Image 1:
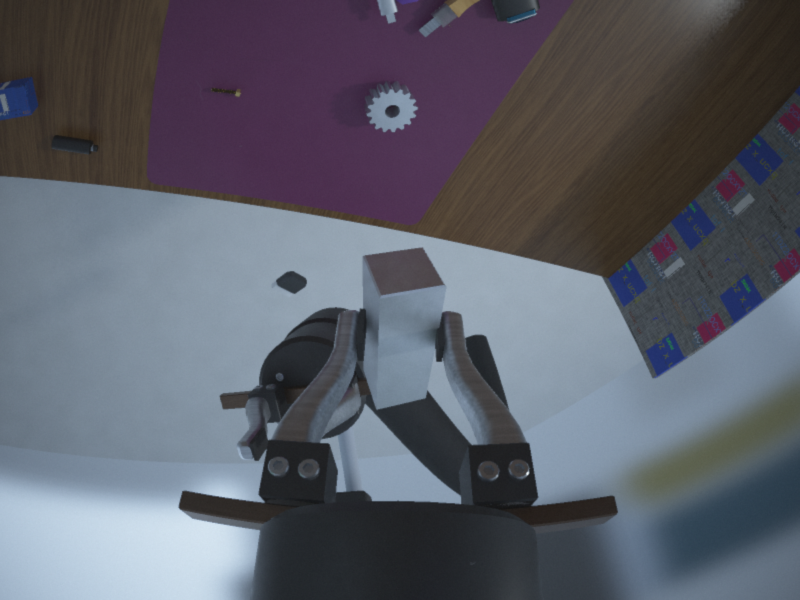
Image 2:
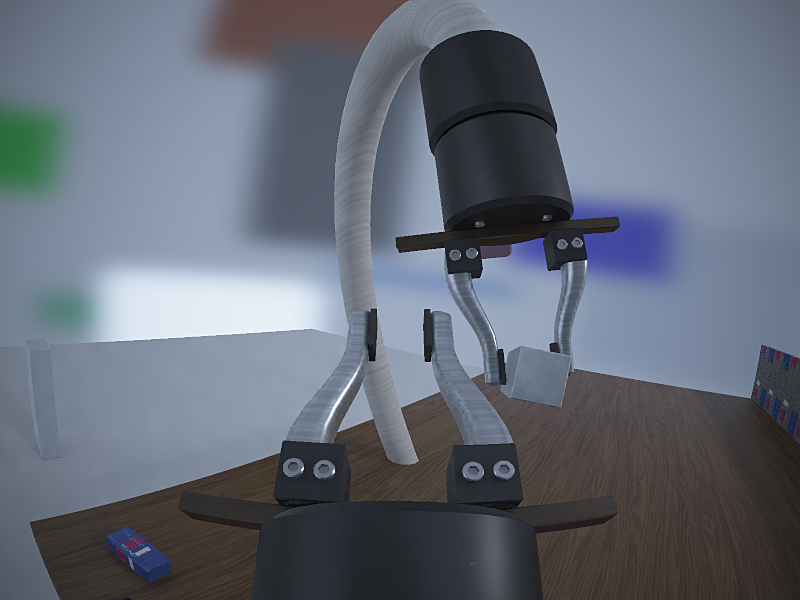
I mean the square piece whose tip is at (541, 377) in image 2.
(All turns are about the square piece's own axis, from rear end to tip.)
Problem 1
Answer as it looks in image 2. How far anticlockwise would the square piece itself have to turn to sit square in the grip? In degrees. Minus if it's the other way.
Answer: 18.0
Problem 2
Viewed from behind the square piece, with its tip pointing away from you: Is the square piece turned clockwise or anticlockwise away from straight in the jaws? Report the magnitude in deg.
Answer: 18.0° anticlockwise
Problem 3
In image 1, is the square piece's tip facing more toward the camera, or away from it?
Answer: Away
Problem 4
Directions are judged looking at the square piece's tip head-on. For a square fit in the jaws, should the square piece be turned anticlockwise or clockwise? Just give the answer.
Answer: Anticlockwise
